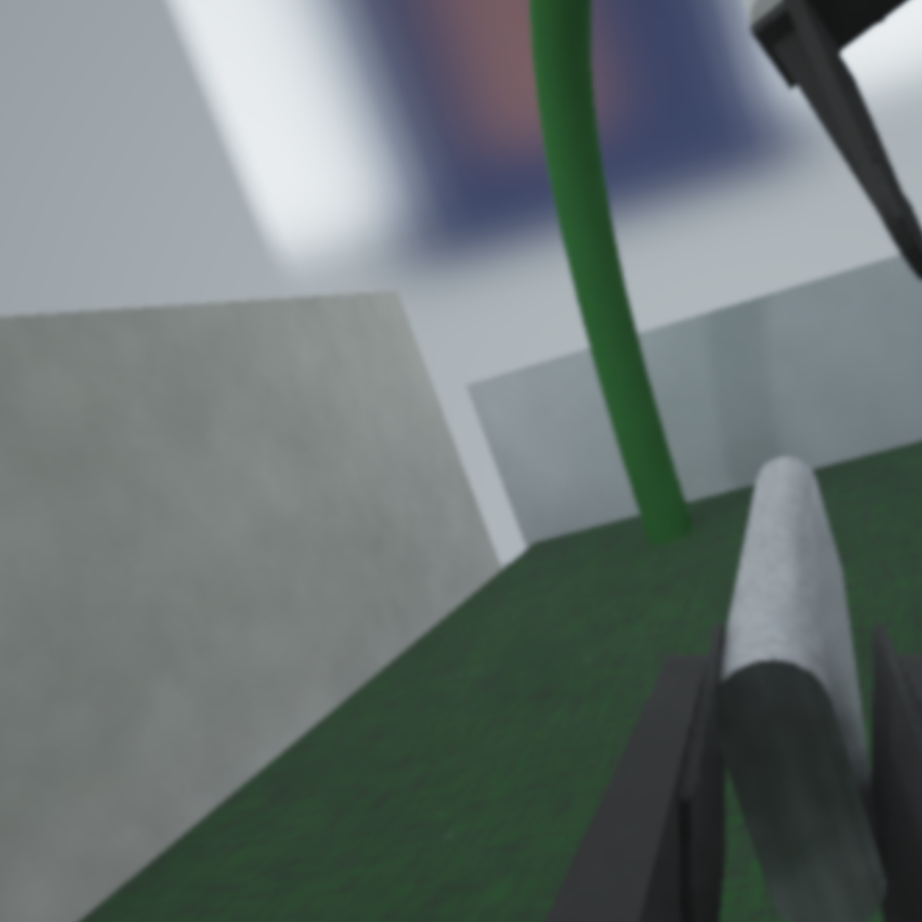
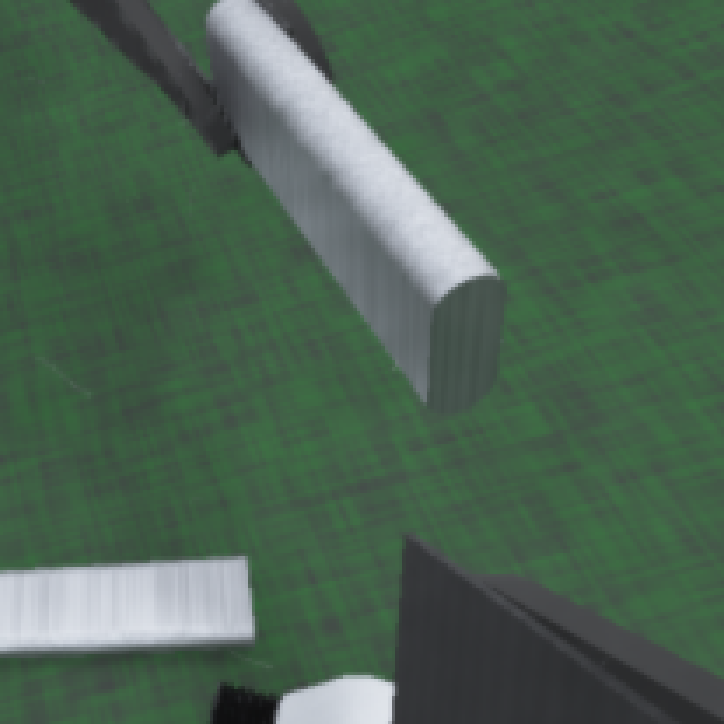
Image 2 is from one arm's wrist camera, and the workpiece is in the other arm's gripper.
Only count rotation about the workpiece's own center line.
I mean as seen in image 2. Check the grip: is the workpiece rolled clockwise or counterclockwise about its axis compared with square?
clockwise
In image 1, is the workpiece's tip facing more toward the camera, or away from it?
away
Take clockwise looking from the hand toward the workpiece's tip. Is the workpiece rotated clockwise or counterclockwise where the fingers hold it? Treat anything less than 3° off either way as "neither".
counterclockwise
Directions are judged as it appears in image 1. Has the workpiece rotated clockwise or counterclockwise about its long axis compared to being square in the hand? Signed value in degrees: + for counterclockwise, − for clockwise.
16
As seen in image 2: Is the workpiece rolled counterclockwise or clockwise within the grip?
clockwise
